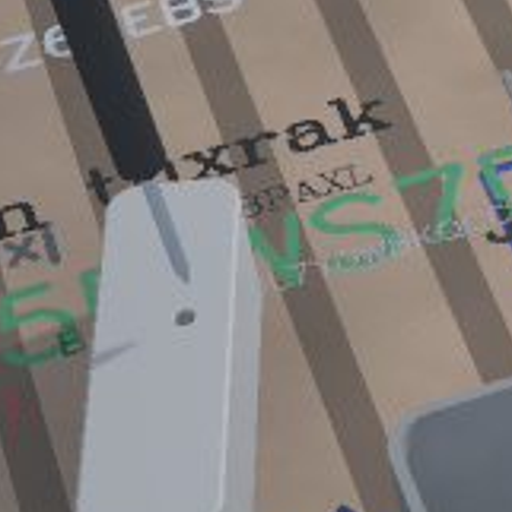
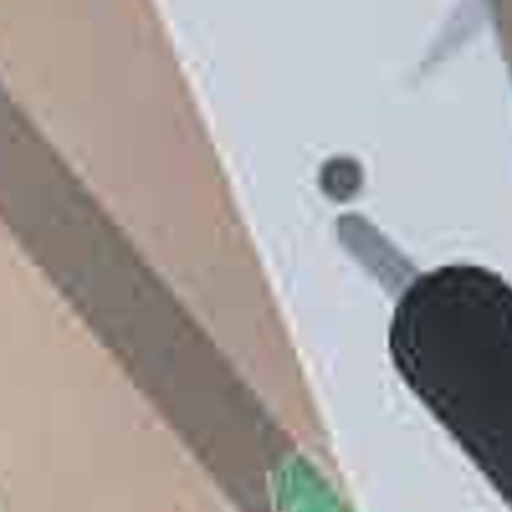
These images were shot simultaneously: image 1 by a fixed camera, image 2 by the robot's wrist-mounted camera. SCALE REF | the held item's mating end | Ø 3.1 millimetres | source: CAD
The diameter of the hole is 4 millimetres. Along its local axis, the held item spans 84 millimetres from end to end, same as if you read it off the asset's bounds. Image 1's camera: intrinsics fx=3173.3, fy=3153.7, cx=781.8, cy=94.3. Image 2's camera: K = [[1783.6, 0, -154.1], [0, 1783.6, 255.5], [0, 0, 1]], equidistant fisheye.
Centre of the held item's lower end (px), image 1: (187, 284)
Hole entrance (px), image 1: (183, 317)
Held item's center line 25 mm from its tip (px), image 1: (151, 189)
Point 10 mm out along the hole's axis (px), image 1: (174, 281)
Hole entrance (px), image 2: (343, 178)
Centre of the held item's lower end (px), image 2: (338, 217)
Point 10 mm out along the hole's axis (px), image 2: (361, 204)
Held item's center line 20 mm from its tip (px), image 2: (407, 285)
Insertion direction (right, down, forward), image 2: [0.11, -0.26, 0.96]
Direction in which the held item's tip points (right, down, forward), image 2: [0.00, -0.27, 0.96]
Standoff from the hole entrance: 8.1 mm
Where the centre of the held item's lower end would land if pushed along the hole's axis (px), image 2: (324, 195)
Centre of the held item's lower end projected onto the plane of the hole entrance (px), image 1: (195, 313)
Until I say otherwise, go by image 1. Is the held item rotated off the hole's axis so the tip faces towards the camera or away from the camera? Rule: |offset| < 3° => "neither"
Towards
